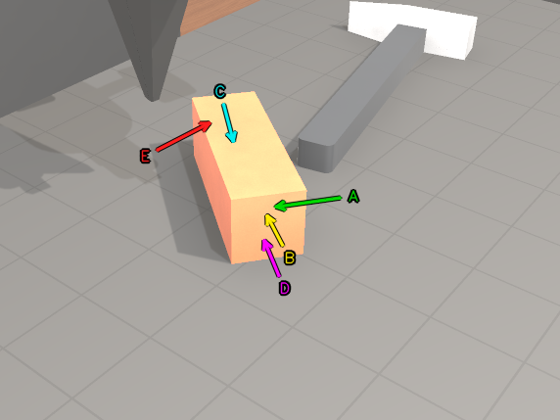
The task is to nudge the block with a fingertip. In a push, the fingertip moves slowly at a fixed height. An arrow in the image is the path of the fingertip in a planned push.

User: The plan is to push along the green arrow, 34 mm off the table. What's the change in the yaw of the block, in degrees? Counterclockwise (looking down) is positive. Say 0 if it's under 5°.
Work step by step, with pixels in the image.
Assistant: The push goes from (339, 197) to (276, 206).
In the image, it goes mostly left.
The center of mass is at (243, 170). Projected to the push's height, it's at (243, 155).
The push's line passes below the center of mass.
Pushing left, below the center of mass, turns it clockwise.
Answer: -15
